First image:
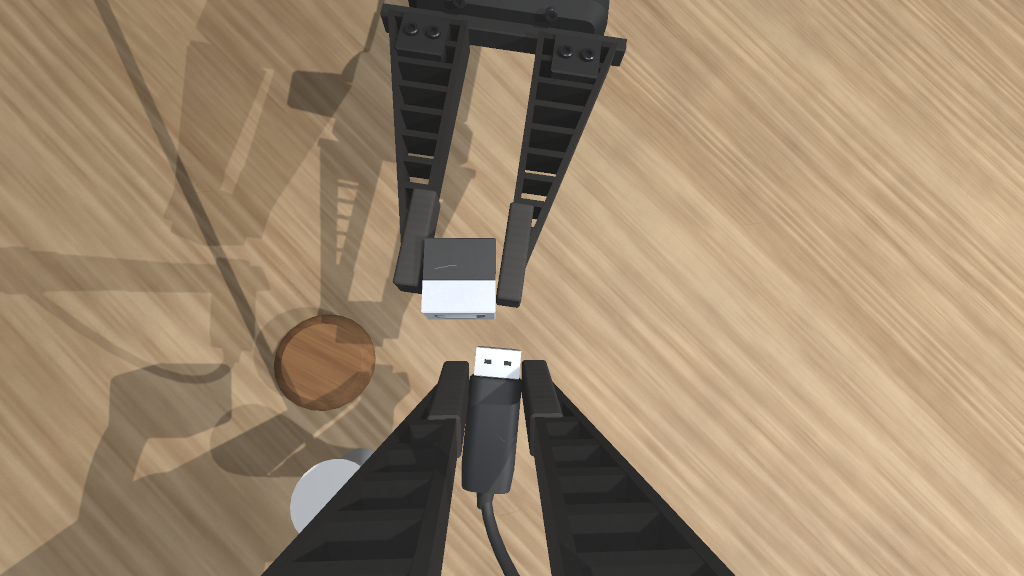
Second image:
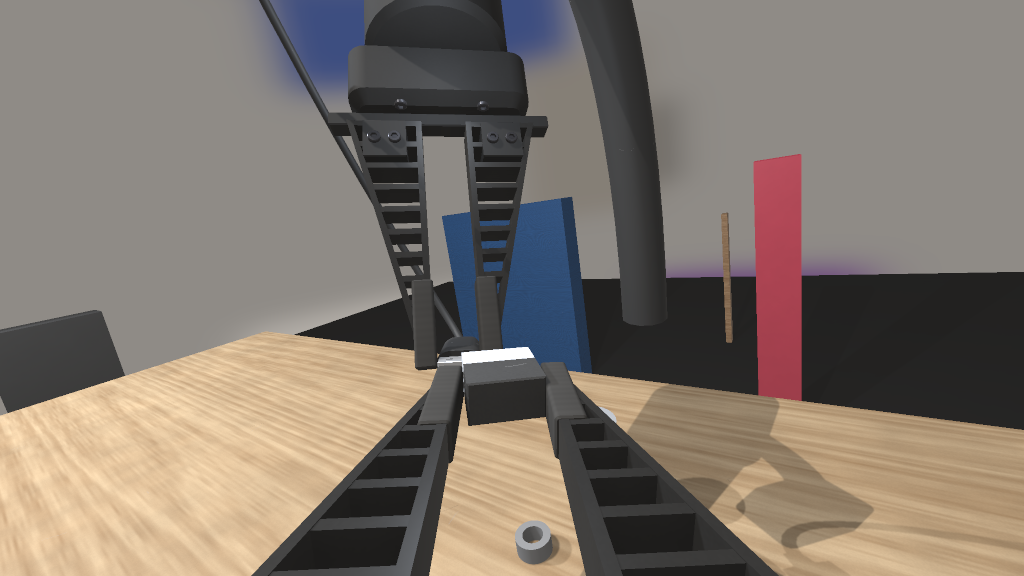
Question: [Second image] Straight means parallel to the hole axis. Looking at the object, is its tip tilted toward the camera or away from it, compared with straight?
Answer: toward
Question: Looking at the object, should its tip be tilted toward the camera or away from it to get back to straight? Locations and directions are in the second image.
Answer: away
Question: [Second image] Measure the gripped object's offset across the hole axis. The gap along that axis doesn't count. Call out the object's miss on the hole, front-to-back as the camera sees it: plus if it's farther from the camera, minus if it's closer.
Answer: +0.9 mm
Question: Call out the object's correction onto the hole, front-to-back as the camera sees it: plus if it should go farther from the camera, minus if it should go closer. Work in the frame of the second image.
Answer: -0.9 mm
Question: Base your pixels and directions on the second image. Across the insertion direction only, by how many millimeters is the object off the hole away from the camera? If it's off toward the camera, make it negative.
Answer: +0.9 mm
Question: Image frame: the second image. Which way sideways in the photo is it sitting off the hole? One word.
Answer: left
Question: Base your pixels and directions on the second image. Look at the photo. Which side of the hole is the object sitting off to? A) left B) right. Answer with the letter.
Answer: A
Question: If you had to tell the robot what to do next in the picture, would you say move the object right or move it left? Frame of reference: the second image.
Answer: I'd say move it right.
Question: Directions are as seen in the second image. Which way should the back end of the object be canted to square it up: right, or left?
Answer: It should be canted left.
